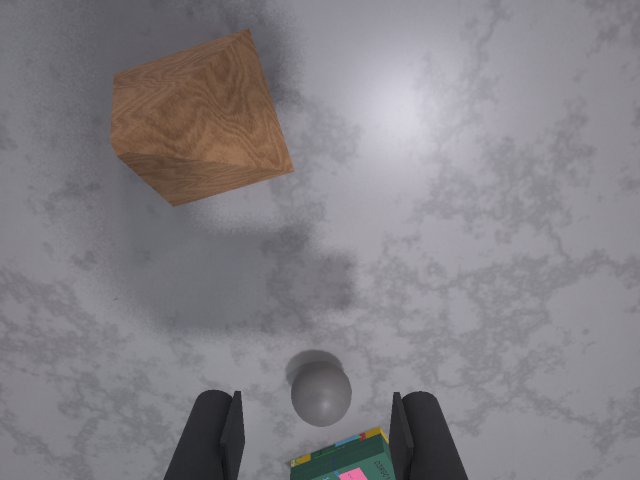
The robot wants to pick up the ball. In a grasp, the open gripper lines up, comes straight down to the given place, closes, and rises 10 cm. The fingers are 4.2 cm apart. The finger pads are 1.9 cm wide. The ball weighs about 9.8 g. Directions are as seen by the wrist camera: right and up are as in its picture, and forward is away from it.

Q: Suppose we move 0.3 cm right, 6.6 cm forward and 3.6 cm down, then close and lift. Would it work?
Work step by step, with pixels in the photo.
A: Open fingertips: (278, 426) and (369, 426)
Their height above the table: 3.8 cm
Way in: clear.
Between the pads: nothing. They close 0.6 cm short of it.
Answer: No

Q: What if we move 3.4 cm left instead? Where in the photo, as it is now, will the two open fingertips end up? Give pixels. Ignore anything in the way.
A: (125, 416) and (272, 417)

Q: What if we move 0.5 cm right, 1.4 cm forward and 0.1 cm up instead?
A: (266, 391) and (396, 392)
